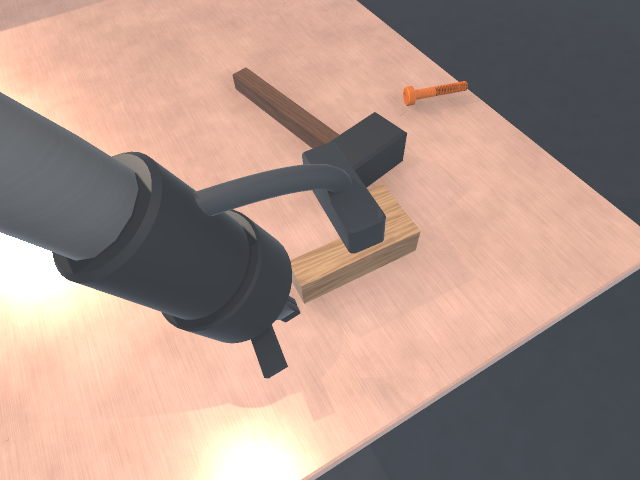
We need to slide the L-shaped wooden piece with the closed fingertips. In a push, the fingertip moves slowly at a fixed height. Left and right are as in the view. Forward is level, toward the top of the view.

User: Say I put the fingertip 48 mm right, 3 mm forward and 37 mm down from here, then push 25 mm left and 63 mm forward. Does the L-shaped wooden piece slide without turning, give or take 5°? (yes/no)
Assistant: no
